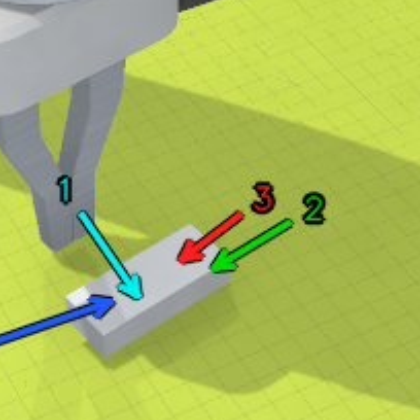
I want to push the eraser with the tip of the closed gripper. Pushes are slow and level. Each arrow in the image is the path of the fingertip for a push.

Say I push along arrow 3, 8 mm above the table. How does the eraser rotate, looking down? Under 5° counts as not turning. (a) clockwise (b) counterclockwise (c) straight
c
